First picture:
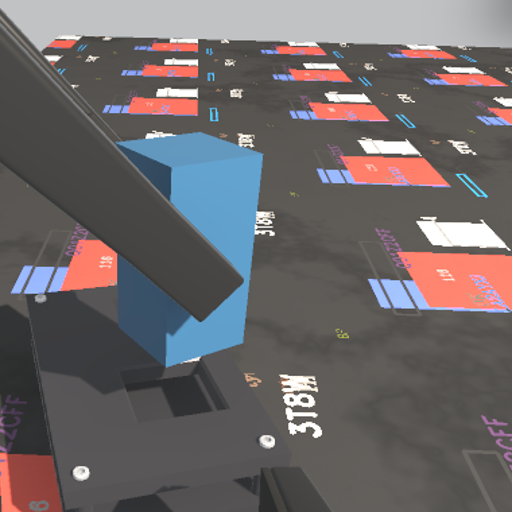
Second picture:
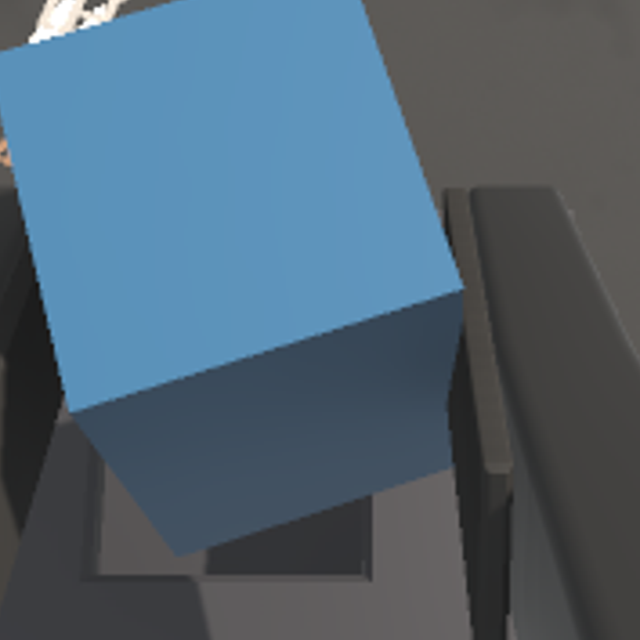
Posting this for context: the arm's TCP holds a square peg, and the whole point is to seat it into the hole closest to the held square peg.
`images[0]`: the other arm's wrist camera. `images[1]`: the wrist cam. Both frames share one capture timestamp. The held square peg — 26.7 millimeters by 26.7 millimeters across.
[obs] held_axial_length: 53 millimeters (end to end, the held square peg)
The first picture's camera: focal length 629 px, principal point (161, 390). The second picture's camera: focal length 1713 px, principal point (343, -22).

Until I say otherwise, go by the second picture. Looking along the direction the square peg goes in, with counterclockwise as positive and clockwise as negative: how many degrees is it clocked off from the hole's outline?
17°
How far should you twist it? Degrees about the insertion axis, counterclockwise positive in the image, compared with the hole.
-17
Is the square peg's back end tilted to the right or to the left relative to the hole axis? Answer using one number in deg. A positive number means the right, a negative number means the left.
-3
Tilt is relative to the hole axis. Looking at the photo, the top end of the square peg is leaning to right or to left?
left
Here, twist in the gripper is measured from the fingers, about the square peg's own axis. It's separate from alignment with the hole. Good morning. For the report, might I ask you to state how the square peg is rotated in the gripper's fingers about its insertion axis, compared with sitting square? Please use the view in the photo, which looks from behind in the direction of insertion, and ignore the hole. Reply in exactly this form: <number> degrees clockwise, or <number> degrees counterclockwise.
17 degrees counterclockwise
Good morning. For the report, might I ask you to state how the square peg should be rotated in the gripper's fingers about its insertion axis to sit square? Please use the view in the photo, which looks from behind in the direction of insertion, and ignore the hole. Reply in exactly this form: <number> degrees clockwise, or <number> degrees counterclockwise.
17 degrees clockwise
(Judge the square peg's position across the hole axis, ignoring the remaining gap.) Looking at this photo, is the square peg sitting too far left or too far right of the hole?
It's sitting too far right.
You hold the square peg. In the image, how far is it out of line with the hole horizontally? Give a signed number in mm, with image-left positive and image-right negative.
-6 mm
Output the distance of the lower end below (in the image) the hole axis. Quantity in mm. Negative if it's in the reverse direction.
0
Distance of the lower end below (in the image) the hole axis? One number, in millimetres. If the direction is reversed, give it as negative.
0
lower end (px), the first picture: (179, 334)
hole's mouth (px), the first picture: (170, 387)
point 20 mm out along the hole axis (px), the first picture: (172, 335)
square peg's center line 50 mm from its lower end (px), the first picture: (186, 160)
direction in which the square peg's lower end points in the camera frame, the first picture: [-0.02, 0.83, 0.56]
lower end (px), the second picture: (276, 375)
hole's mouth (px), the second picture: (230, 435)
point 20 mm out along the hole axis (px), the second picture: (218, 389)
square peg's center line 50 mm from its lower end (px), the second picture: (220, 184)
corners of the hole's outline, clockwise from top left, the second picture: (107, 306), (361, 306), (362, 572), (90, 572)
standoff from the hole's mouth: 23 mm
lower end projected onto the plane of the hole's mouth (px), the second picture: (284, 430)
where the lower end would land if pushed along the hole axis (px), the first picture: (176, 397)
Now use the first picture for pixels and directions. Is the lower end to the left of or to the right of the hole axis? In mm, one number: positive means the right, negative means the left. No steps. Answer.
2
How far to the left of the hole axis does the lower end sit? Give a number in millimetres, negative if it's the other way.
-2
